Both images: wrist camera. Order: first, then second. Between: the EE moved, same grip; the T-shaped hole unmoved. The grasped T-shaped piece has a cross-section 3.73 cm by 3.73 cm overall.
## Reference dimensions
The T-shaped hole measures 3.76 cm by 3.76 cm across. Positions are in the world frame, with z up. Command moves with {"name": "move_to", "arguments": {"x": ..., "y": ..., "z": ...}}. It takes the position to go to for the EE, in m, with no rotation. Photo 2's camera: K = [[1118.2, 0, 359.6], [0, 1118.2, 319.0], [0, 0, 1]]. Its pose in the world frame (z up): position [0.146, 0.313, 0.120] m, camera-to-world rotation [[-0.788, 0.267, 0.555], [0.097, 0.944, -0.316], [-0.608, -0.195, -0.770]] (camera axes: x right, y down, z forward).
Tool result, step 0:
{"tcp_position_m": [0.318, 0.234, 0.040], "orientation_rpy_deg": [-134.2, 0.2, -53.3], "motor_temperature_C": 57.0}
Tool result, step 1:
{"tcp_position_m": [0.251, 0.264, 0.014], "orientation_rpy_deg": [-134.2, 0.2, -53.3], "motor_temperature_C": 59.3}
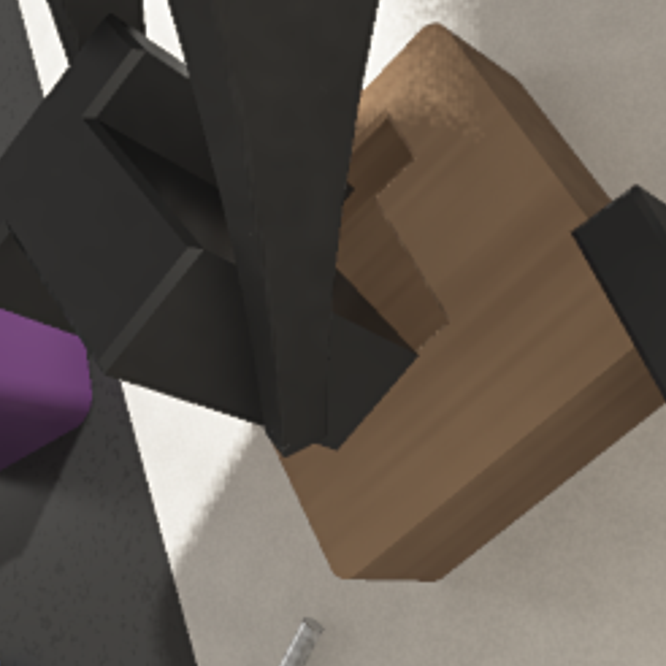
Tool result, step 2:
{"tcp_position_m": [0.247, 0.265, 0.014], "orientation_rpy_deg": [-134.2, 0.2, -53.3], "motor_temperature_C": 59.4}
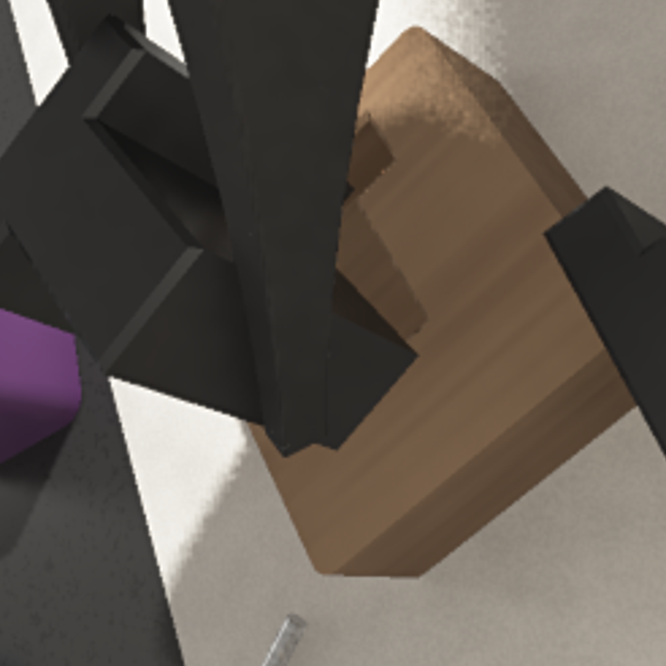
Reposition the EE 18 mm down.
{"name": "move_to", "arguments": {"x": 0.247, "y": 0.265, "z": -0.004}}
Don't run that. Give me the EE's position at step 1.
[0.251, 0.264, 0.014]
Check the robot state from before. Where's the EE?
[0.247, 0.265, 0.014]
